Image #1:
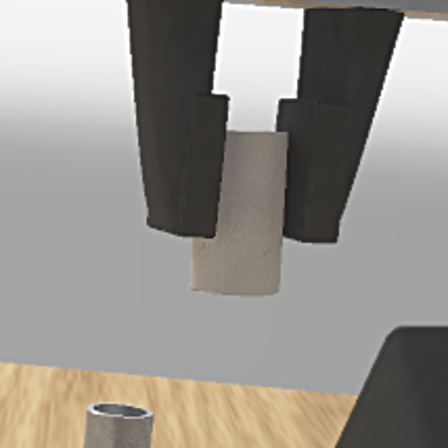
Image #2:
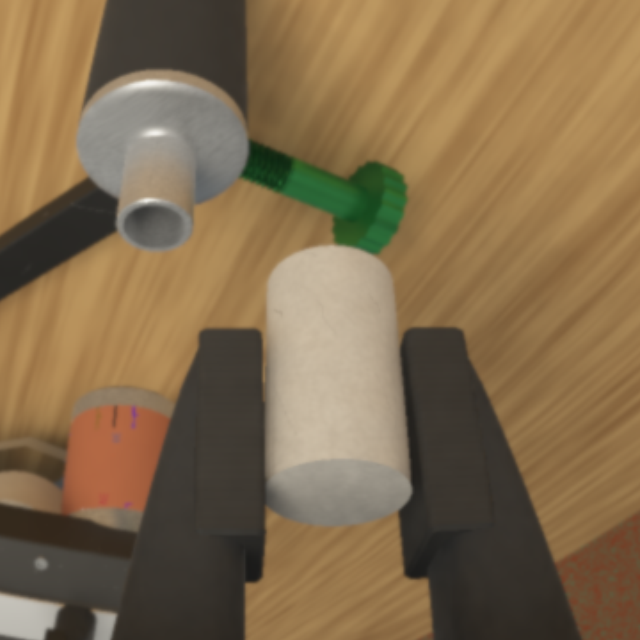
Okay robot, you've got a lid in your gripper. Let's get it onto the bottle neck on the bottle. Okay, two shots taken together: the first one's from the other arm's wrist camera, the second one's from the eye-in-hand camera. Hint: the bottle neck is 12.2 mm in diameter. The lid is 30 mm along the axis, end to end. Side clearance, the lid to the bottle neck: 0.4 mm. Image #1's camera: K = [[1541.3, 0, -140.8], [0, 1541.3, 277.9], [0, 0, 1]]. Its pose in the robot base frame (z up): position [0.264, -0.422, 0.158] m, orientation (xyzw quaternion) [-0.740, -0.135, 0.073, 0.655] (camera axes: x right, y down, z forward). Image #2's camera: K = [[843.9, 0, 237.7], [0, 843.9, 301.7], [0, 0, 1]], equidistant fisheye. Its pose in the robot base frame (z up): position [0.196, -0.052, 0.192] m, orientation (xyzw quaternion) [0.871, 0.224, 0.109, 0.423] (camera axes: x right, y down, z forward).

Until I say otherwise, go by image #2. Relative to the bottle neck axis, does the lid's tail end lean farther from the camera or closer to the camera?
Closer
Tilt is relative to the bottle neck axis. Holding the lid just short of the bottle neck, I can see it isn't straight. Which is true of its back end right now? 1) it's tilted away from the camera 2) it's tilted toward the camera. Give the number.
2
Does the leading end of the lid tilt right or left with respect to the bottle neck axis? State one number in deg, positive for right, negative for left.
2
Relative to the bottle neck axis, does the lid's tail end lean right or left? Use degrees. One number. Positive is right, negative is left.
-2
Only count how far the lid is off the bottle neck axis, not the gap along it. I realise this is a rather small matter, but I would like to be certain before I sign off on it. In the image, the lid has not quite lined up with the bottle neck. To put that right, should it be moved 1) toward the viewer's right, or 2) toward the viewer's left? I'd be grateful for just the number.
2
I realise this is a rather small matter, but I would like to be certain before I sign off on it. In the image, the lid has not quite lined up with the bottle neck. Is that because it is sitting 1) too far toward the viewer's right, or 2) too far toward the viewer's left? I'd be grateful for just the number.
1
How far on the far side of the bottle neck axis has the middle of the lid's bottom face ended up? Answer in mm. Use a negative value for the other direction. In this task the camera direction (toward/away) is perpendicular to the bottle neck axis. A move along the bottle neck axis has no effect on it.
-11.2
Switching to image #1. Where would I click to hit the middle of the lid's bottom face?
[234, 290]
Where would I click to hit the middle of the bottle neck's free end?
[120, 410]
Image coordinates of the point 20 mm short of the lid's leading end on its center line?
[239, 186]
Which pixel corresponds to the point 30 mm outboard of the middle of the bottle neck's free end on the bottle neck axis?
[135, 247]
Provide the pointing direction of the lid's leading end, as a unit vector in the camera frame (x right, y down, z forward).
[-0.02, 0.99, 0.11]
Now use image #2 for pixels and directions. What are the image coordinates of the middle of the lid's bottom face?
[330, 287]
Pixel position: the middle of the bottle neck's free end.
[154, 227]
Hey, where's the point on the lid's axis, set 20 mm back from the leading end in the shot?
[334, 416]
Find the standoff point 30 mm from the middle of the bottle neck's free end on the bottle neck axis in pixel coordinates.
[141, 387]
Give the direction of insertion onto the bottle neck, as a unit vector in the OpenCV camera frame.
[0.00, -0.79, 0.62]
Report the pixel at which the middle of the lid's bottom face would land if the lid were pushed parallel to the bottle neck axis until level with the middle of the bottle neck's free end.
[319, 176]
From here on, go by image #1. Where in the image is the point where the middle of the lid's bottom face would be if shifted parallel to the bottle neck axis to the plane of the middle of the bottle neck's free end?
[223, 400]
